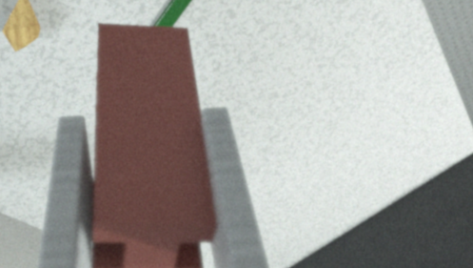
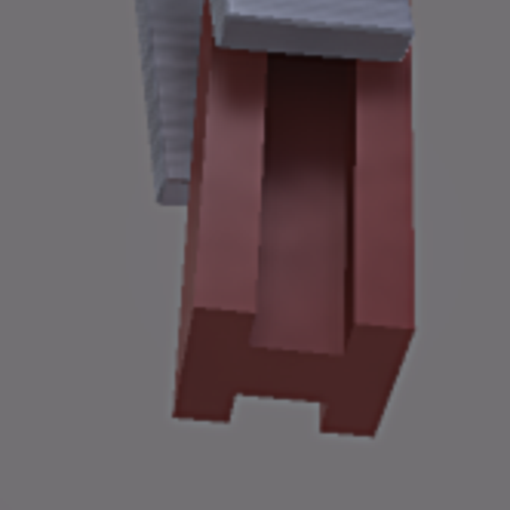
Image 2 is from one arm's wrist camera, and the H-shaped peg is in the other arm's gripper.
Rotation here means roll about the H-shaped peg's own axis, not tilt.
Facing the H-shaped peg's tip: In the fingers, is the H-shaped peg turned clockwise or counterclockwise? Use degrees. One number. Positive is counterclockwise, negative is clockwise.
7
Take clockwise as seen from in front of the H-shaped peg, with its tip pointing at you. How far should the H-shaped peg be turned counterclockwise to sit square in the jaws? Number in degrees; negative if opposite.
-7
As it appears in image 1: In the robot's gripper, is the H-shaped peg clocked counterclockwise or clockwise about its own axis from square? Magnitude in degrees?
Clockwise, 7°
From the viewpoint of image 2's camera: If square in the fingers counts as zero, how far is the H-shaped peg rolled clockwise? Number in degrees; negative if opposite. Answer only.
-7
